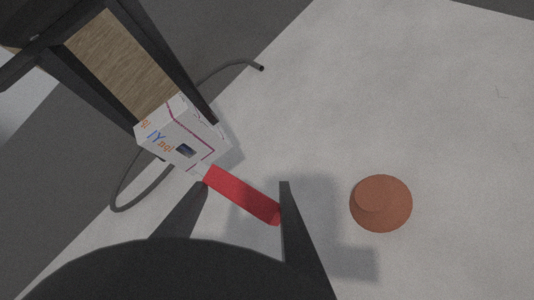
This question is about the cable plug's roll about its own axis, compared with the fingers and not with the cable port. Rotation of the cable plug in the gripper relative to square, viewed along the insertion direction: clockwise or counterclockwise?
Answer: Counterclockwise

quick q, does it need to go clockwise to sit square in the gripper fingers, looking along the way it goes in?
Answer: yes

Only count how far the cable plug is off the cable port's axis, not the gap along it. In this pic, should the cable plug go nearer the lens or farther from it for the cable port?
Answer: Farther

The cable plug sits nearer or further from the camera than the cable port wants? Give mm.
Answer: Nearer, 14 mm.

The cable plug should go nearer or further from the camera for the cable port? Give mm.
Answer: Further, 14 mm.

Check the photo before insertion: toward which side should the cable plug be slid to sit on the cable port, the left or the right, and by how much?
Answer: The left, 5 mm

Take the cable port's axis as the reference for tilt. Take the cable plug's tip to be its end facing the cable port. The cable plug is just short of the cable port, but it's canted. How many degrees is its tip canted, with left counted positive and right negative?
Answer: +29°
